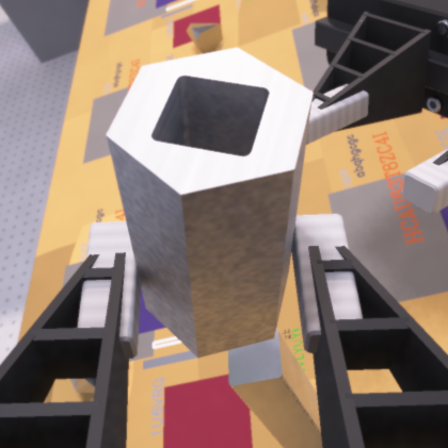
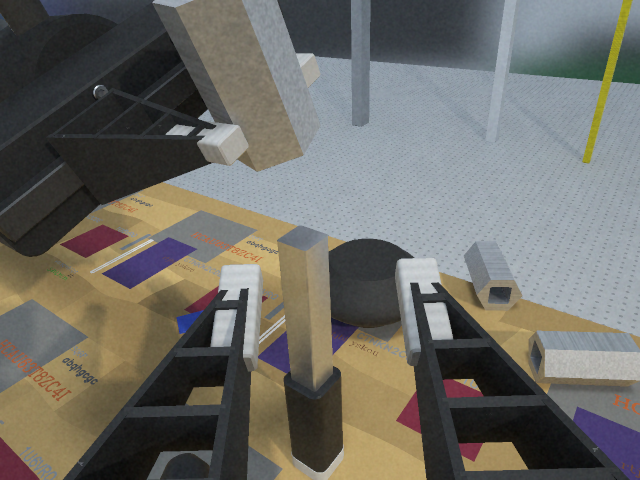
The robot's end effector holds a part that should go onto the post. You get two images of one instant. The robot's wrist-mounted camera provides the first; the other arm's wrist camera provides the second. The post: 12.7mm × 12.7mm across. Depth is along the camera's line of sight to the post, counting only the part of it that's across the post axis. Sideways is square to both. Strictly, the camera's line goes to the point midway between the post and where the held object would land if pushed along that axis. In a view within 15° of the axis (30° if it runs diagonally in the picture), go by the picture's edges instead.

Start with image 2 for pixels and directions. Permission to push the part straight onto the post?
Not yet. Tilt the part's upper end 16 deg right and 13 deg to the far side, pivoting on its lower end. Turn it 17 deg counterclockwise, as seen from its upper end. Move the part 5.6 mm right. Then slide it straight on.
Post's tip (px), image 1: (253, 356)
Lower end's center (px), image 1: (218, 290)
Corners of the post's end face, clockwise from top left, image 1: (227, 336), (277, 326), (282, 376), (229, 386)
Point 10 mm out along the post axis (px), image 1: (239, 336)
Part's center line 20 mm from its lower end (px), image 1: (216, 229)
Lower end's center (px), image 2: (276, 142)
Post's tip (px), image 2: (302, 237)
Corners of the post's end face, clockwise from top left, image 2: (275, 240), (299, 224), (328, 234), (305, 251)
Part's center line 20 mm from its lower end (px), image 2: (250, 81)
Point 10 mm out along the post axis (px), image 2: (300, 211)
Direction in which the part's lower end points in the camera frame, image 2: [0.30, 0.68, 0.67]
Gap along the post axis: 34.0 mm
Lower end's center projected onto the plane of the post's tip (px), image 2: (285, 239)
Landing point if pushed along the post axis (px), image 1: (272, 368)
